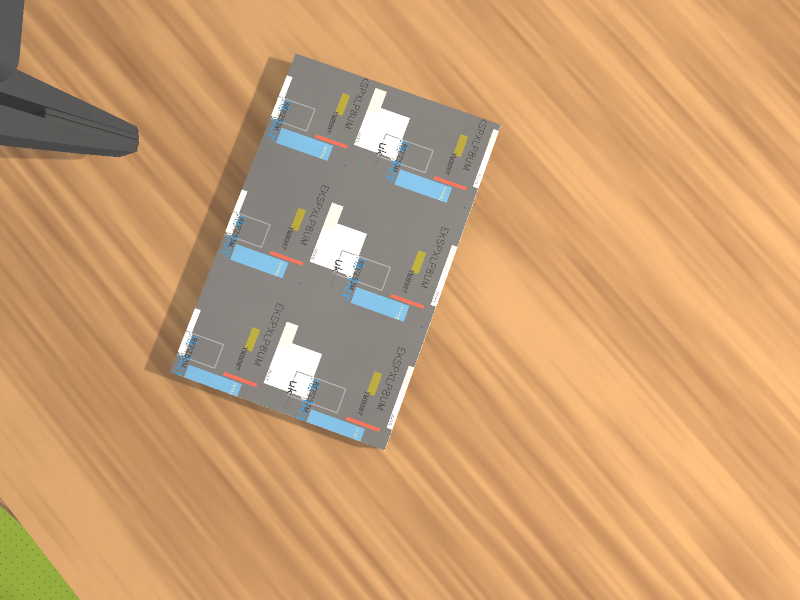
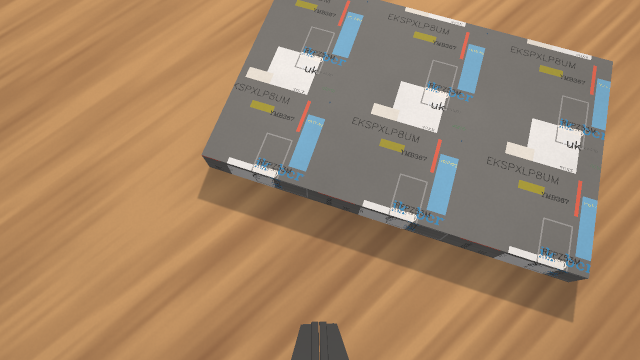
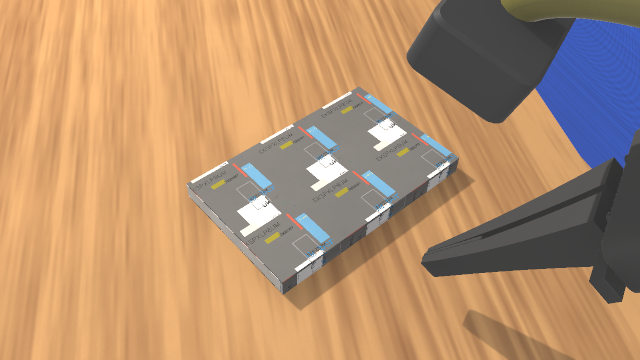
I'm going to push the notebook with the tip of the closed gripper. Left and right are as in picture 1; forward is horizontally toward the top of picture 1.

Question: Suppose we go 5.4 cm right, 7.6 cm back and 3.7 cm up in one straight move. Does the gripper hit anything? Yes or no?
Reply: No
